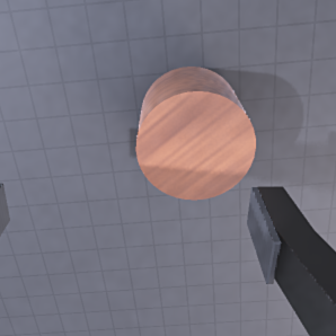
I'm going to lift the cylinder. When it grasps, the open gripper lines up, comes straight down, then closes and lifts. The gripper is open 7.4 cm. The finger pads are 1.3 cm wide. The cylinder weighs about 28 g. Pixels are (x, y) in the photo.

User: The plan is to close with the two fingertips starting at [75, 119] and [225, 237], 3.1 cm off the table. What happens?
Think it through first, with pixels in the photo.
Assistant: Way in: clear.
The fingers overlap it by 0.3 cm from their tips.
They meet a corner or a slope.
That's too steep for friction to hold.
Answer: It slips out as the fingers close.
